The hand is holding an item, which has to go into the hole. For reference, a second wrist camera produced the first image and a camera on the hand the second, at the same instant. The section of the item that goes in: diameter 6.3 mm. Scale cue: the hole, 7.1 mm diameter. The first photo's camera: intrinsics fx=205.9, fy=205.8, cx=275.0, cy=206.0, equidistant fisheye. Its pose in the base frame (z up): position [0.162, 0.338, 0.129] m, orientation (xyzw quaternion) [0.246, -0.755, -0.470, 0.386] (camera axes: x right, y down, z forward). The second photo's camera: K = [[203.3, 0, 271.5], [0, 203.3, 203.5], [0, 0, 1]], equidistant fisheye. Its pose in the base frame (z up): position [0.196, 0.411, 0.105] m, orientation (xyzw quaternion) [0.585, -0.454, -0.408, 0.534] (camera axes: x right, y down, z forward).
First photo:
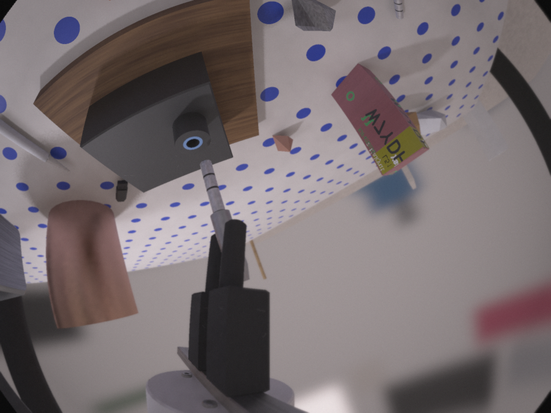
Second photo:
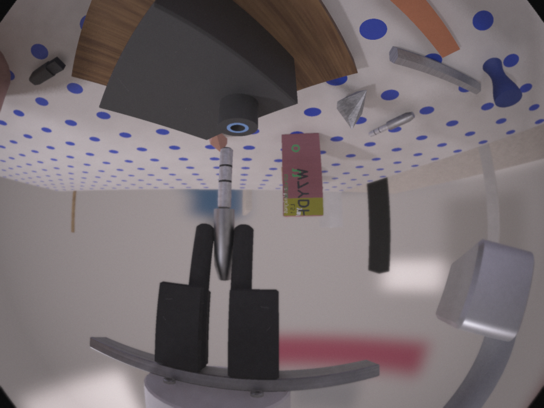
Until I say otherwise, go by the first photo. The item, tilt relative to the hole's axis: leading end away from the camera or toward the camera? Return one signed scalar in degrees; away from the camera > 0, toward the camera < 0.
-1
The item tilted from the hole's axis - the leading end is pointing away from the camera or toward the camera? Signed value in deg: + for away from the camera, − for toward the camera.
-1
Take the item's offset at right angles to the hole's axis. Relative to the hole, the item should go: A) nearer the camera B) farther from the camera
A
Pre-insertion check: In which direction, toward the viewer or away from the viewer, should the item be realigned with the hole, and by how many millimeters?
Toward the viewer, 9.0 mm
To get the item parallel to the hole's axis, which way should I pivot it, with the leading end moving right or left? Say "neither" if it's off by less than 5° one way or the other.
neither
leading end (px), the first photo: x=205, y=161
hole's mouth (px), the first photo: x=192, y=143
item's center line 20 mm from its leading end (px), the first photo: x=214, y=195
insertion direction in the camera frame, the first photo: [-0.35, -0.90, 0.26]
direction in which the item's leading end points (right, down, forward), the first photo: [-0.36, -0.90, 0.24]
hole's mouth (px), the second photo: x=237, y=128
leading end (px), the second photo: x=226, y=148
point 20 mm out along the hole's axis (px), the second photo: x=235, y=168
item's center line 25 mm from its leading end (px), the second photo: x=224, y=198
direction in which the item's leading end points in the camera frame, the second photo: [0.00, -1.00, 0.08]
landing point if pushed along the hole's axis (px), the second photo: x=227, y=135
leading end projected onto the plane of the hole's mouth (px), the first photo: x=202, y=151
